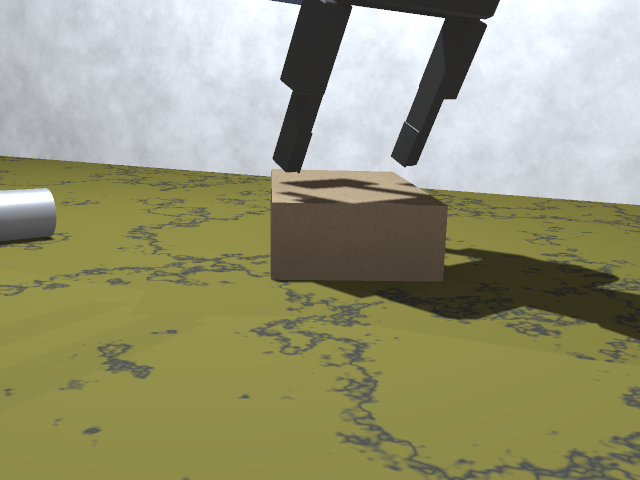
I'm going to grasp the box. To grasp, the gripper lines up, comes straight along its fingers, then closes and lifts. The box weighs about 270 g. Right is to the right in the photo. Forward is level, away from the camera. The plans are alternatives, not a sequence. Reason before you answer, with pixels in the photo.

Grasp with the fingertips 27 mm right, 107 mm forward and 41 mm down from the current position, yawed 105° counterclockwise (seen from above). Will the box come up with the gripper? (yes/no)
Open fingertips: [326, 194] and [423, 206]
Their height above the table: 25 mm
Way in: clear.
The fingers overlap it by 30 mm from their tips.
They meet a corner or a slope.
That's too steep for friction to hold.
Answer: no

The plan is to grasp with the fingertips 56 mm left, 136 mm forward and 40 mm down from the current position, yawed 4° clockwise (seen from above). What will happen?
Open fingertips: [231, 195] and [323, 189]
Their height above the table: 26 mm
Way in: clear.
The fingers overlap it by 29 mm from their tips.
They meet a corner or a slope.
That's too steep for friction to hold.
Answer: It slips out as the fingers close.
